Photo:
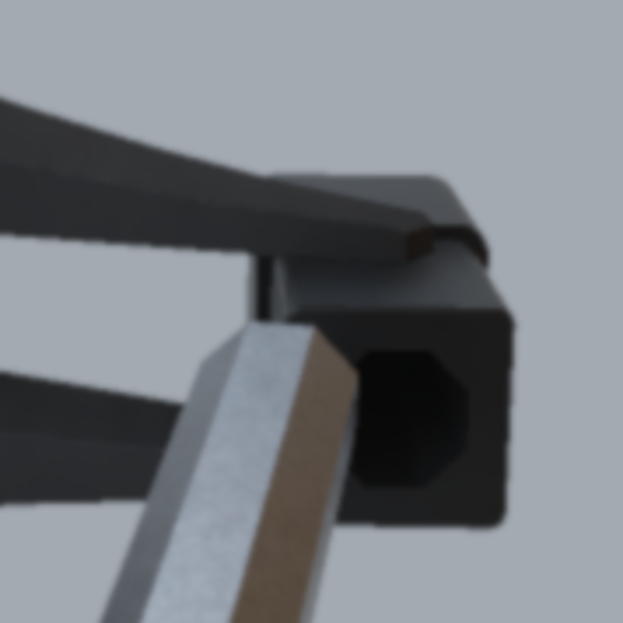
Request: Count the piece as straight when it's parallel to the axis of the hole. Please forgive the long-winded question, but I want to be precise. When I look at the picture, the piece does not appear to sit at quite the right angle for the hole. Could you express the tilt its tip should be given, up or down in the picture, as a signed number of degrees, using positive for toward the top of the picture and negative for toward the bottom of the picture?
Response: -9°

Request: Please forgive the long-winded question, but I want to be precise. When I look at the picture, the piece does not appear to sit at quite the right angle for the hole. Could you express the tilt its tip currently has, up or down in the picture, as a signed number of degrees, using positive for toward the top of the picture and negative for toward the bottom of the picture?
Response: +9°

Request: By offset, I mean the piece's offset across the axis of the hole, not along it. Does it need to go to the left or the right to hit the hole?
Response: right

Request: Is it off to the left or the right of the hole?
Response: left

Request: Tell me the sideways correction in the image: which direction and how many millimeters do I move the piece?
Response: Right, 10 mm

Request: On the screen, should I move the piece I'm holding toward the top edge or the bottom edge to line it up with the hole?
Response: bottom

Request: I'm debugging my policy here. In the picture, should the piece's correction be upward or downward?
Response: Downward

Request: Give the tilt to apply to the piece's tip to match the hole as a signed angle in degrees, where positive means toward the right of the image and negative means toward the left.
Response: -8°
